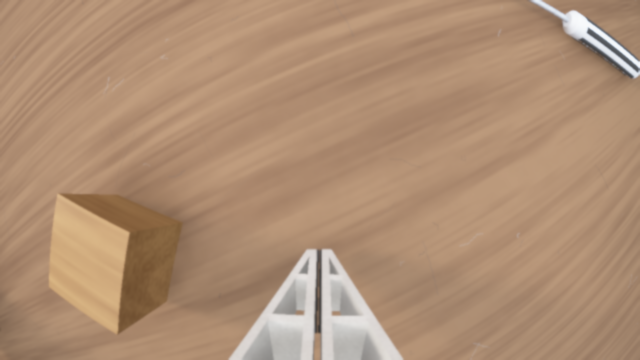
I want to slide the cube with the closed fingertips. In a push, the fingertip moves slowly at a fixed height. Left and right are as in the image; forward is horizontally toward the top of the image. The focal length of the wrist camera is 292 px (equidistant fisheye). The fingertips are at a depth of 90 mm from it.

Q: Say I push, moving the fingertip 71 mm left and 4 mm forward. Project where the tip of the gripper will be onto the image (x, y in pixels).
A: [127, 236]

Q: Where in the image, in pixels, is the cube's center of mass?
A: [113, 255]

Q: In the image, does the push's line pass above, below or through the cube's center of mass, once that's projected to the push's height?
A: Above it

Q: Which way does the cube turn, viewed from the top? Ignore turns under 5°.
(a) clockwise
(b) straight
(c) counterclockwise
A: c

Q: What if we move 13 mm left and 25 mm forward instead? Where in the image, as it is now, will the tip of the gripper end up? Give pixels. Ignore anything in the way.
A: [276, 178]

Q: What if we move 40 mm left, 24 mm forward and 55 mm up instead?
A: [72, 168]

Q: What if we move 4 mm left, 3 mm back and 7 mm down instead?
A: [307, 263]
